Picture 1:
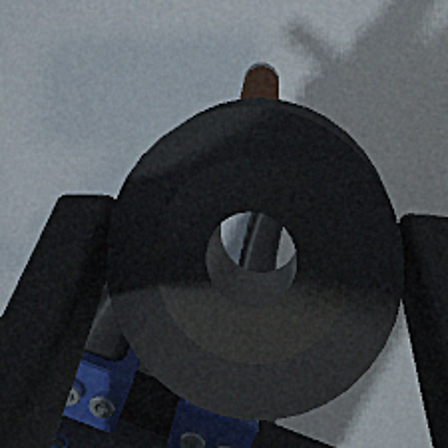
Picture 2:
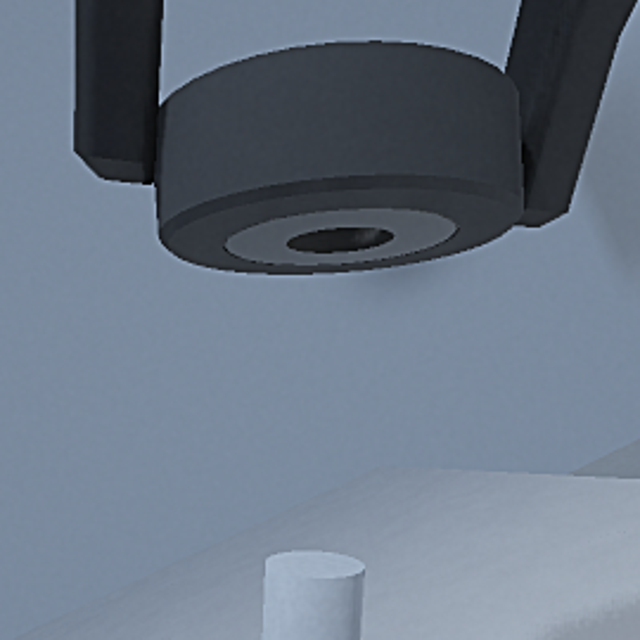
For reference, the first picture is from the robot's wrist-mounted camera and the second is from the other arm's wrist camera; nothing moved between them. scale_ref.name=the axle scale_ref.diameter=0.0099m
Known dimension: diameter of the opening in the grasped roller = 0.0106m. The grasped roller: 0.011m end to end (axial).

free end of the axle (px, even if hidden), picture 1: [253, 169]
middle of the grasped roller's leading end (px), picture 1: [260, 230]
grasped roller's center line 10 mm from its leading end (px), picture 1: [251, 257]
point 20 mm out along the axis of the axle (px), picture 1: [250, 212]
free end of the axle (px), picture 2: [315, 563]
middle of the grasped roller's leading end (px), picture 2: [340, 241]
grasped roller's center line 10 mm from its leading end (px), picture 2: [333, 137]
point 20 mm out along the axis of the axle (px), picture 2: [325, 361]
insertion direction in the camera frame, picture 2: [-0.05, 0.99, 0.12]
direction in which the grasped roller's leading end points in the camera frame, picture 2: [0.06, 1.00, 0.05]
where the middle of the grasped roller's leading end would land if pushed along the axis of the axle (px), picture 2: [323, 557]
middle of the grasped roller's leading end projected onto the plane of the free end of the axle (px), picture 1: [263, 158]
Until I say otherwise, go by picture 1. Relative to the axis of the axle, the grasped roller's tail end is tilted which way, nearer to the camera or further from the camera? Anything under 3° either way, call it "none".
nearer
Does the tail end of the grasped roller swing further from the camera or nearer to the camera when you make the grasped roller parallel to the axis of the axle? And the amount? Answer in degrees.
further, 6°
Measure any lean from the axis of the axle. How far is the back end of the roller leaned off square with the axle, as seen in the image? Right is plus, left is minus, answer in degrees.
-5°
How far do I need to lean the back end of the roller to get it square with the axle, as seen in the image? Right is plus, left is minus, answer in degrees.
5°
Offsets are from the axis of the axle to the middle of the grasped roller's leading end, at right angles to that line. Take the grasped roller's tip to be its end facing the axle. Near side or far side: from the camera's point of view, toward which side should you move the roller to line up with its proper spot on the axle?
Far side
